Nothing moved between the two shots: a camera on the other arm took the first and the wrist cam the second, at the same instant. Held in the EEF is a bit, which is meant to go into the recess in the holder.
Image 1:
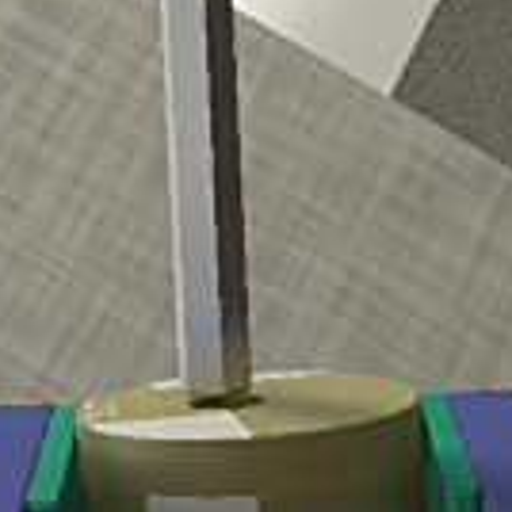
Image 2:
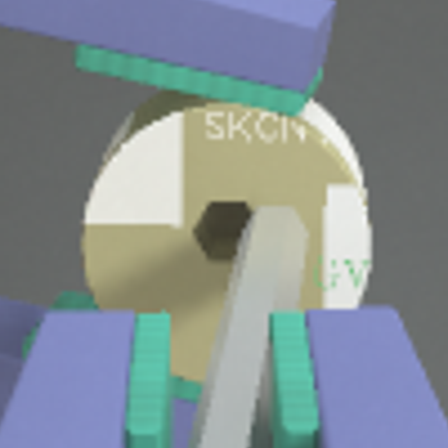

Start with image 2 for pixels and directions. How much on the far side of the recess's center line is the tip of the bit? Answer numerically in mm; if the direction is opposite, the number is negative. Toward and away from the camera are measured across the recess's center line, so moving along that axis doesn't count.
0
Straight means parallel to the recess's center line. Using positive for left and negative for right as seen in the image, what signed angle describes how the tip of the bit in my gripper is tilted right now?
-3°
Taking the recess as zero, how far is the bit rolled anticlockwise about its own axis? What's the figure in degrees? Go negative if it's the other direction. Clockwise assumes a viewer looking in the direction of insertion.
1
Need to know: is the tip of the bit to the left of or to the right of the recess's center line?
Right
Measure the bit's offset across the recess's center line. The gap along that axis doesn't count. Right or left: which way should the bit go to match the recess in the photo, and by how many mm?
Left, 5 mm
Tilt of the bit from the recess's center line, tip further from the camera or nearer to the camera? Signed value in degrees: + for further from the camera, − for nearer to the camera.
0
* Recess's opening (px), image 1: [227, 402]
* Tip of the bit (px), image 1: [216, 389]
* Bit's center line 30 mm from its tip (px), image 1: [198, 31]
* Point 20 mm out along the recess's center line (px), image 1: [213, 156]
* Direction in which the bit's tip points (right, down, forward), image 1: [0.05, 1.00, 0.04]
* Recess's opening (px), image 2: [228, 232]
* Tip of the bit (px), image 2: [275, 232]
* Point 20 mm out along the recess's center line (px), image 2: [220, 295]
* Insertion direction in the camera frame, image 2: [0.08, -0.12, 0.99]
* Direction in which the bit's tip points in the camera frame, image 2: [0.12, -0.12, 0.98]
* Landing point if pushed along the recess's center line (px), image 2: [275, 231]
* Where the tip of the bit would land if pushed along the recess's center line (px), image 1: [216, 393]
